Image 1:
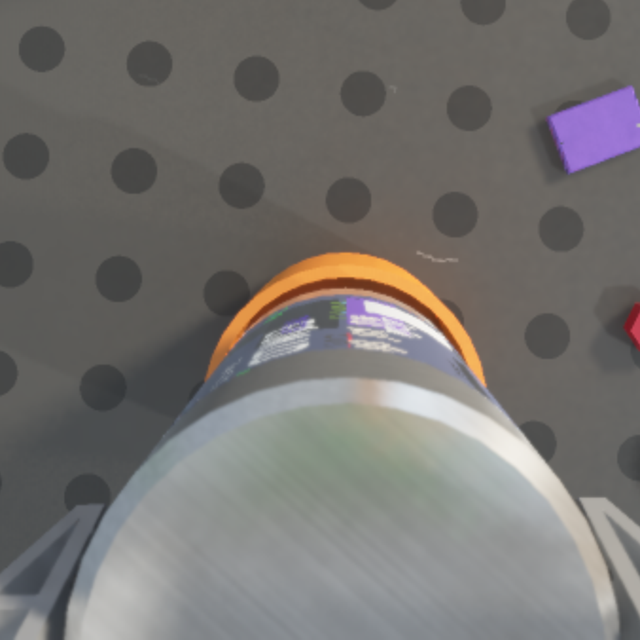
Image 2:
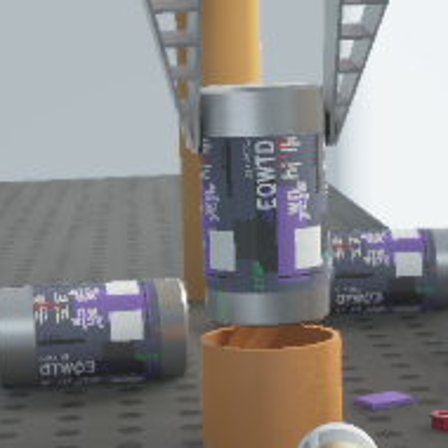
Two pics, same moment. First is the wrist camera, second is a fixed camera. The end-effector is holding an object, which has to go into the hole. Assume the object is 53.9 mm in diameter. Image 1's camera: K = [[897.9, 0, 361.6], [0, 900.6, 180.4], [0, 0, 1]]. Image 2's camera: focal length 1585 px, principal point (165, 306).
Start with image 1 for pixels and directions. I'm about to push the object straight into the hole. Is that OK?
Yes. It's lined up and straight, so slide it straight in.
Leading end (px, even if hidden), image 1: (342, 418)
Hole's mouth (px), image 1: (345, 408)
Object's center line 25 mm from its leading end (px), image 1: (342, 451)
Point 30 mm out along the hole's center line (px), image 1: (346, 445)
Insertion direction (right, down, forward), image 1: [-0.02, 0.03, 1.00]
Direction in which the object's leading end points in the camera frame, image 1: [-0.02, 0.03, 1.00]
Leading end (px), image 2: (267, 317)
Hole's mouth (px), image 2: (269, 336)
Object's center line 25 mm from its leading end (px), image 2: (265, 261)
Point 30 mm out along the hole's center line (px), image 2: (267, 269)
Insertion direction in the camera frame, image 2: [0.04, 0.99, 0.16]
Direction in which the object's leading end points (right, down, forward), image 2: [0.04, 0.99, 0.16]
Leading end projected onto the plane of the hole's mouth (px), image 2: (268, 336)
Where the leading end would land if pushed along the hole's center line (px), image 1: (342, 409)
